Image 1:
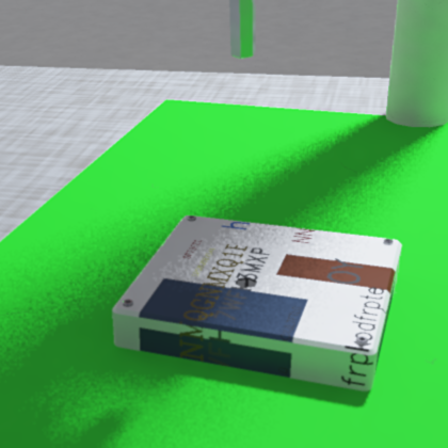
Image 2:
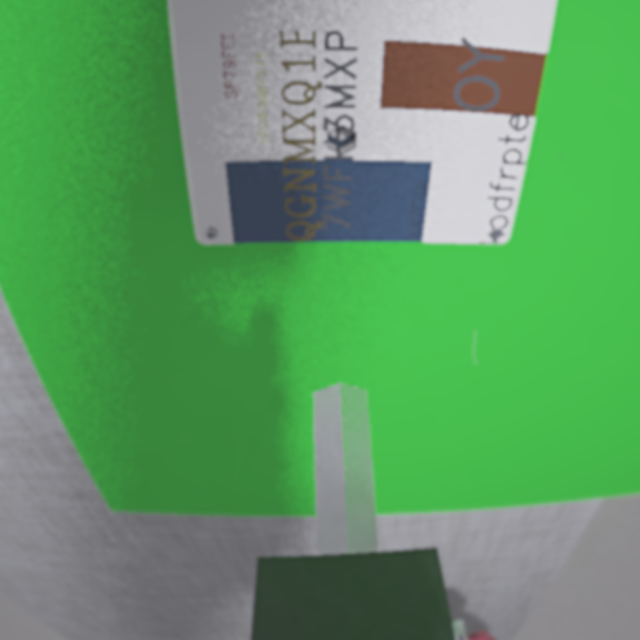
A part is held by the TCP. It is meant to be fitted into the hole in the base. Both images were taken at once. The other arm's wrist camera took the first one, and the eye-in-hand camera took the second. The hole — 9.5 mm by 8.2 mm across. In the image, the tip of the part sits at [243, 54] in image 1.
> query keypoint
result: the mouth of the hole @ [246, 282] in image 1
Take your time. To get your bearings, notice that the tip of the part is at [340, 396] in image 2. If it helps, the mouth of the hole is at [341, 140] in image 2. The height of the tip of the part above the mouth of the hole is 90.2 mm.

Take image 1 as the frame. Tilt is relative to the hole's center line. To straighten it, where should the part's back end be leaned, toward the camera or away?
It should be leaned away from the camera.
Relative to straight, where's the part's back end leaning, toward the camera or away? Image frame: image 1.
It's leaning toward the camera.
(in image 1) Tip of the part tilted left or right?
Right
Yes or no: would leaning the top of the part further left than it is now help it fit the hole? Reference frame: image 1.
no
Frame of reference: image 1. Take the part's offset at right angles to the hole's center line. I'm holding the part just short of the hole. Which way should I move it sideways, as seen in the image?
Right.
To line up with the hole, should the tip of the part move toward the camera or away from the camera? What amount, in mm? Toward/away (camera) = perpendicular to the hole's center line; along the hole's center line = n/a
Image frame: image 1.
Toward, 1.0 mm
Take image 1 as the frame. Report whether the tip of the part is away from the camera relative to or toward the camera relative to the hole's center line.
Away
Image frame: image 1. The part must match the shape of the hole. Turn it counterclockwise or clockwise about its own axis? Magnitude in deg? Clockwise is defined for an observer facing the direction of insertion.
Clockwise, 3 deg
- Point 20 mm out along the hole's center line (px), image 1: [247, 237]
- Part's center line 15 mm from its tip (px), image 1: [242, 11]
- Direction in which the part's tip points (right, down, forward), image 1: [0.11, 0.77, 0.63]
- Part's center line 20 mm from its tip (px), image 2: [346, 525]
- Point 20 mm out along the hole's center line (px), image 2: [344, 173]
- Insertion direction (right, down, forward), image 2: [-0.05, -0.69, 0.72]
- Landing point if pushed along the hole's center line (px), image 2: [329, 139]
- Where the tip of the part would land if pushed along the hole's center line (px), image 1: [238, 281]
